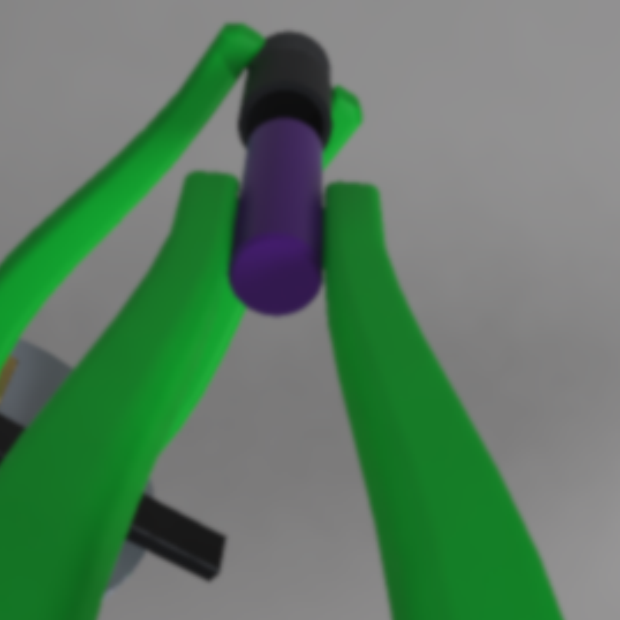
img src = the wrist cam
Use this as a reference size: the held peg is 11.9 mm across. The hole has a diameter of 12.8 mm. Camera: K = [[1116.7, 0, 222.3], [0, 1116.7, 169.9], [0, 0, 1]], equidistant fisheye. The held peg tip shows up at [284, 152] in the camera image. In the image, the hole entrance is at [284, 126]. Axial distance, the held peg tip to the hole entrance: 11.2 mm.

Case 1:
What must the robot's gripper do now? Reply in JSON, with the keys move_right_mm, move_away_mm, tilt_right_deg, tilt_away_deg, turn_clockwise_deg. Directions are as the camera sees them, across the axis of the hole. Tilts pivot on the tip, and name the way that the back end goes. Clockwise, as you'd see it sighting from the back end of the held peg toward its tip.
{"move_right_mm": -0.3, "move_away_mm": 0.0, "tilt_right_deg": 0, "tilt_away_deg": 0, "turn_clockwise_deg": 0}
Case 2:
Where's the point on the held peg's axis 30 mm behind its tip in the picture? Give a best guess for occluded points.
[277, 242]
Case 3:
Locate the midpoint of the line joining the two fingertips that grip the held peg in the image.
[281, 193]
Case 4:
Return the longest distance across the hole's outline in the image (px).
78 px
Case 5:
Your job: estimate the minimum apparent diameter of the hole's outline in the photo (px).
72 px
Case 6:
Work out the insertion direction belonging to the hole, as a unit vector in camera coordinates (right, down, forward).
[0.08, -0.41, 0.91]
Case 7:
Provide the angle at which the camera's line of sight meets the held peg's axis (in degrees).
23°
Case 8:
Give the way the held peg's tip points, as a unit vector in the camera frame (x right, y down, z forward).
[0.08, -0.41, 0.91]
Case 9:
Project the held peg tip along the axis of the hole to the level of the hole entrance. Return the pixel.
[286, 126]
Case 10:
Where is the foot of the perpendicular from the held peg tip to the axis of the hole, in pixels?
[282, 152]
